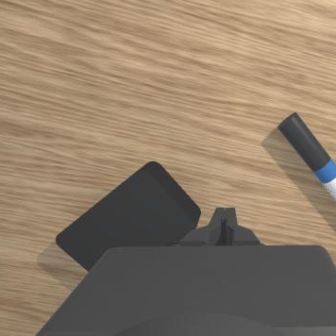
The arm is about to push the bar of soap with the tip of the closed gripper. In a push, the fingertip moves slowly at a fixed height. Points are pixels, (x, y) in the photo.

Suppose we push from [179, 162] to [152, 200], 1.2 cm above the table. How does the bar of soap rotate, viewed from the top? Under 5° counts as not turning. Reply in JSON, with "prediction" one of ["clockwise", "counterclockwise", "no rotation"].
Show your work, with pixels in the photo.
In the photo, it goes mostly down.
The center of mass is at [132, 226].
The push's line passes through the center of mass.
Pushing down, through the center of mass, slides it with almost no turn.
Answer: {"prediction": "no rotation"}
